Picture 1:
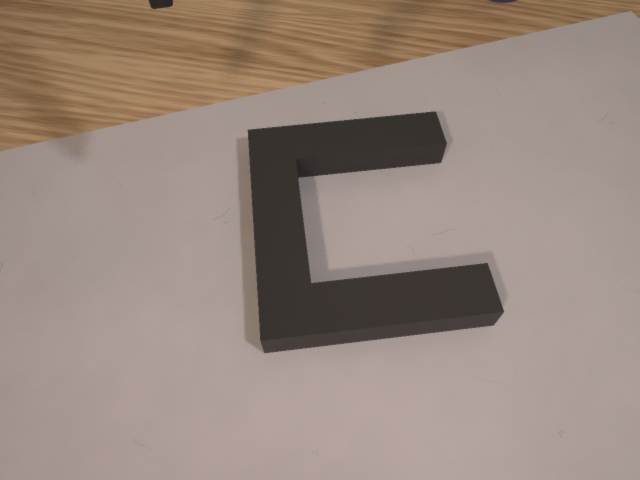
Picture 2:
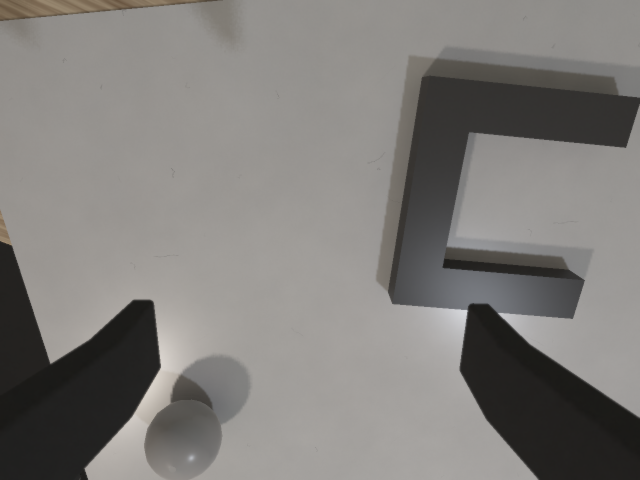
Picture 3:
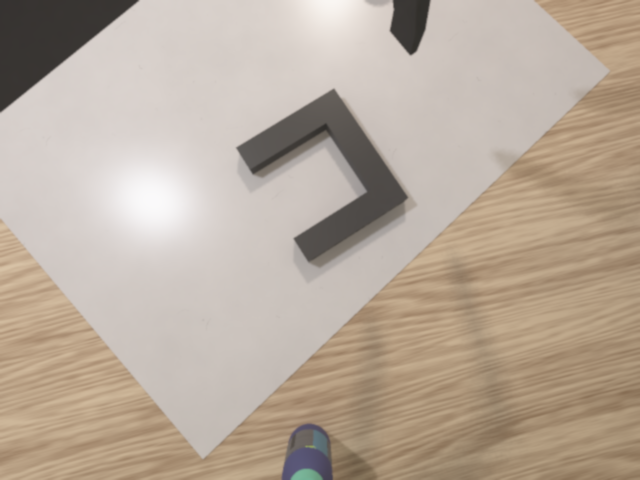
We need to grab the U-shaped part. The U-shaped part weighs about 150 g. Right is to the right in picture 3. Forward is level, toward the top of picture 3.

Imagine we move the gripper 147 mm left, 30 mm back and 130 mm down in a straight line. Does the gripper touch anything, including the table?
No.
